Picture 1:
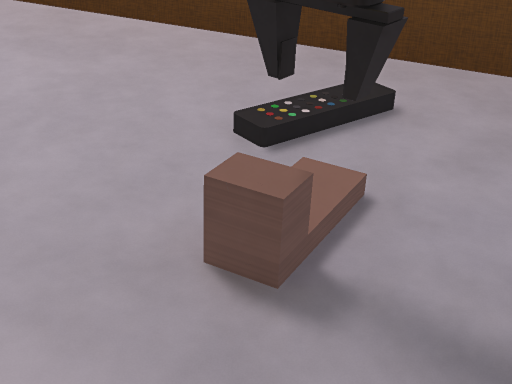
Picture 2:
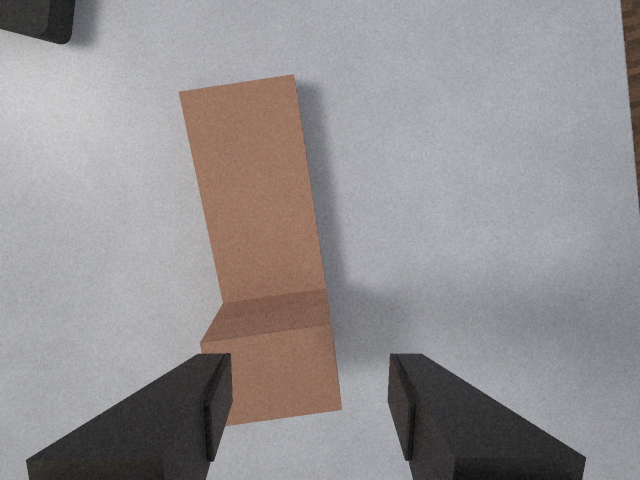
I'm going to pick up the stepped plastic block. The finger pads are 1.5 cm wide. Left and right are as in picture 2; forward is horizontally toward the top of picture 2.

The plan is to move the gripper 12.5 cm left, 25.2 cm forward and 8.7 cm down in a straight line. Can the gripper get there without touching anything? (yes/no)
yes
